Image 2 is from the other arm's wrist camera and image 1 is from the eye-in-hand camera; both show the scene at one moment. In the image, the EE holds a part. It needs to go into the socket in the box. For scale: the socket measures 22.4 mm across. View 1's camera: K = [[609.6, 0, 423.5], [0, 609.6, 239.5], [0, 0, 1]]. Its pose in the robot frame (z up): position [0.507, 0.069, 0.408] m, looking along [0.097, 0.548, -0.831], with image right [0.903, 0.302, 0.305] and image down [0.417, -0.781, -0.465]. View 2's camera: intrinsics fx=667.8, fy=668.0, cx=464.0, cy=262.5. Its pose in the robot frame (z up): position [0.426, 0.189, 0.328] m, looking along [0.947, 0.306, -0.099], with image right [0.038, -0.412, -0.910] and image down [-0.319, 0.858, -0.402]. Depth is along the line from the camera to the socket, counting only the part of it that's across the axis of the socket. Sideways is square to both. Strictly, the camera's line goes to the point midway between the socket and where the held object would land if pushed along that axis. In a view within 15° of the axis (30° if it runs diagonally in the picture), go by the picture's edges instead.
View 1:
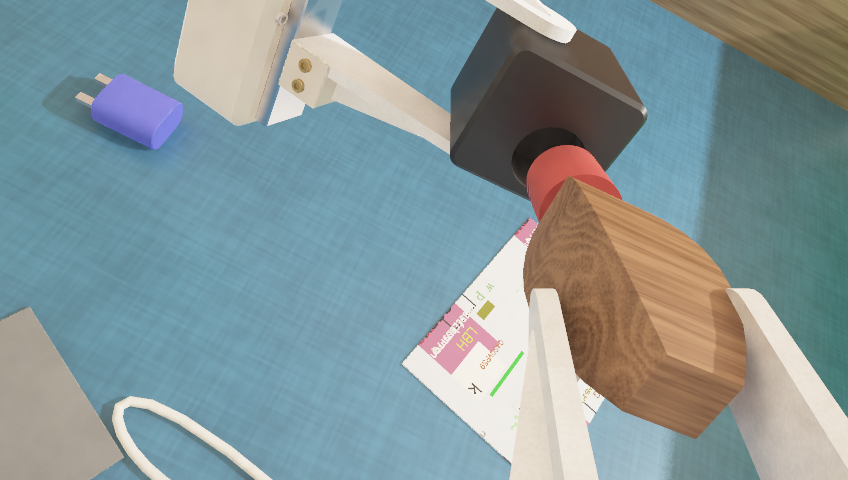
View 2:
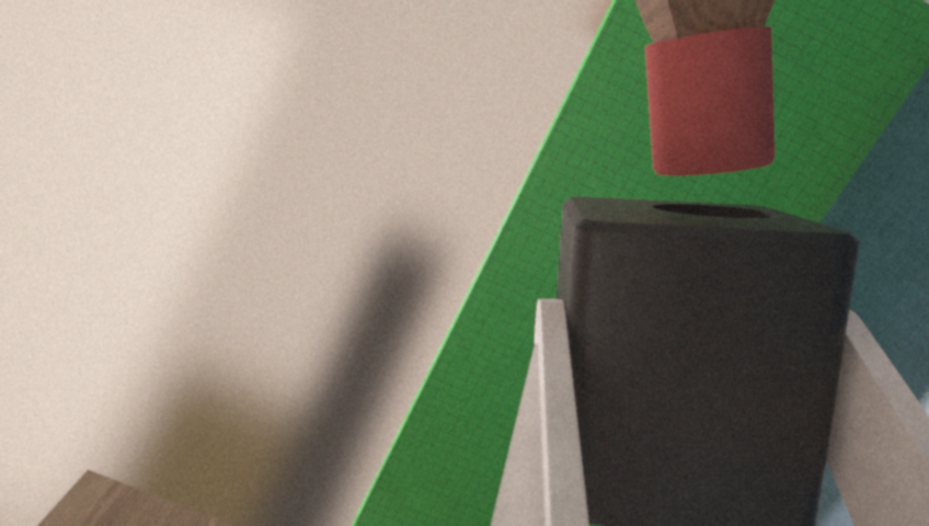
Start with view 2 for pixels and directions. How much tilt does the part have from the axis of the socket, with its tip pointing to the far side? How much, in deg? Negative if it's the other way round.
+4.4
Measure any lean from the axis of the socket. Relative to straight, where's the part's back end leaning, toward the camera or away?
It's leaning toward the camera.
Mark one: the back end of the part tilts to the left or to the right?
left
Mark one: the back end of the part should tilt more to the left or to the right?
right
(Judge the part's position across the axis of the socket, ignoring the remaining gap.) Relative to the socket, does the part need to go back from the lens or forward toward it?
Forward toward the lens, 3.6 mm.
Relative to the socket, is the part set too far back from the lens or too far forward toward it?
Too far back from the lens, 3.6 mm.
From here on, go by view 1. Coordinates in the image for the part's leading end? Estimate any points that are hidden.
(562, 179)
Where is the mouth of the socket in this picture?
(548, 160)
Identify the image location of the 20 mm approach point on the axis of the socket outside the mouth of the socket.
(557, 196)
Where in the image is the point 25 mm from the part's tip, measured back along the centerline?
(582, 215)
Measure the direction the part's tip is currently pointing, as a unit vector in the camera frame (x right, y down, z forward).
[0.00, -0.46, 0.89]
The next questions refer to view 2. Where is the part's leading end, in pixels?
(712, 167)
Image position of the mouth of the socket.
(713, 210)
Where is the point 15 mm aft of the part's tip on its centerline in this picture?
(708, 87)
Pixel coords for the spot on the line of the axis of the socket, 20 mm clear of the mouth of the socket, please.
(725, 101)
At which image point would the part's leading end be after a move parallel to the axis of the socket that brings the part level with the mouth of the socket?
(708, 208)
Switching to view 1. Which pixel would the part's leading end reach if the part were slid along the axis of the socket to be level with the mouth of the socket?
(558, 166)
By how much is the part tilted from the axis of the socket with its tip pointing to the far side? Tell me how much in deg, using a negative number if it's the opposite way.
+7.8
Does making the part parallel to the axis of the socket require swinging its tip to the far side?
no
